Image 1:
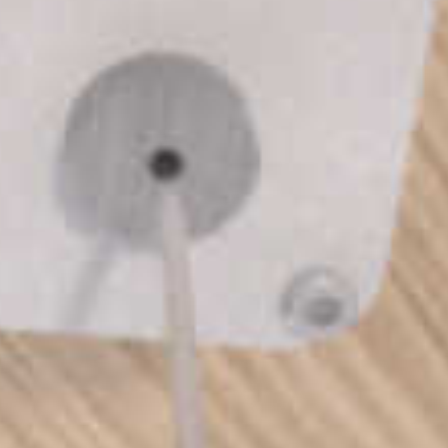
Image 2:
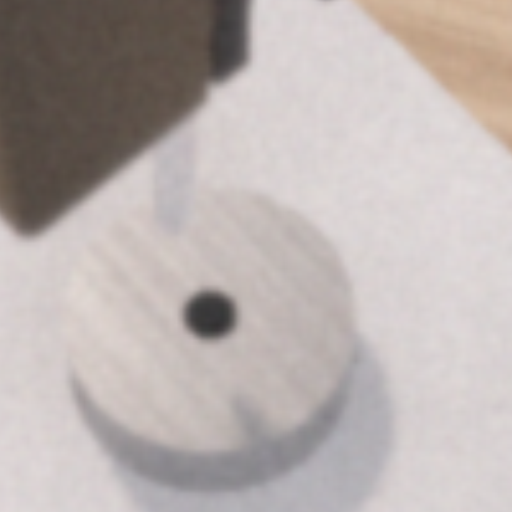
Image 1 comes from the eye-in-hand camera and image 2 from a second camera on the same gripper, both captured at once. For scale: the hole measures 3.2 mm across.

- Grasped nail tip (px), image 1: [169, 191]
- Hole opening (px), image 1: [165, 164]
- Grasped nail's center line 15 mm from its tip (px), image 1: [179, 309]
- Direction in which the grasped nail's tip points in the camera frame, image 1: [0.10, -0.47, 0.88]
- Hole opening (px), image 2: [210, 314]
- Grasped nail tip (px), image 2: [173, 235]
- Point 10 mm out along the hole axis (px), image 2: [208, 226]
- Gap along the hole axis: 0.77 cm
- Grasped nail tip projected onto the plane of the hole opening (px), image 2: [176, 302]
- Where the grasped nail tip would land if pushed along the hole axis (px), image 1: [157, 145]
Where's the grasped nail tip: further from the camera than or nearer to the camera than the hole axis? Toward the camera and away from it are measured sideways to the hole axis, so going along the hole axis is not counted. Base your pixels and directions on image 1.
Nearer
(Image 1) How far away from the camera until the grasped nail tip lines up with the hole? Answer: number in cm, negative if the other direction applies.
0.20
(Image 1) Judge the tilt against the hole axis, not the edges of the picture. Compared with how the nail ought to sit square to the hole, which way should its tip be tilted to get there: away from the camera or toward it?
Away from the camera
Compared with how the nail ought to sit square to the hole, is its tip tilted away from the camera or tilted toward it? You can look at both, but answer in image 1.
Toward it
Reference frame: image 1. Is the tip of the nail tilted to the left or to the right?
The tip is tilted to the right.
